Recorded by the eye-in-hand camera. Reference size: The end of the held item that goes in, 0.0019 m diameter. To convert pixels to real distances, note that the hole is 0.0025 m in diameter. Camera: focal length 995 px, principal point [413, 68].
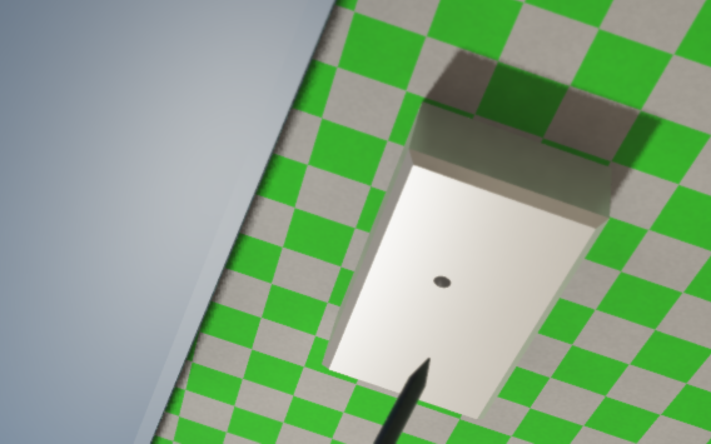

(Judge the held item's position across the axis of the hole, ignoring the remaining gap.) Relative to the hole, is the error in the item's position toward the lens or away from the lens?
Toward the lens
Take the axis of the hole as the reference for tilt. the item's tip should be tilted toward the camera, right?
no
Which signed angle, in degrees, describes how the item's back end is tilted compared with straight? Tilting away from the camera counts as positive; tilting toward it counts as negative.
+5°
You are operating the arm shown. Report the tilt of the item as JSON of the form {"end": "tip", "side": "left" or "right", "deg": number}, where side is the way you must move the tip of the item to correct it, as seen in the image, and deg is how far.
{"end": "tip", "side": "left", "deg": 14}
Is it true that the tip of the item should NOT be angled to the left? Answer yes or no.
no
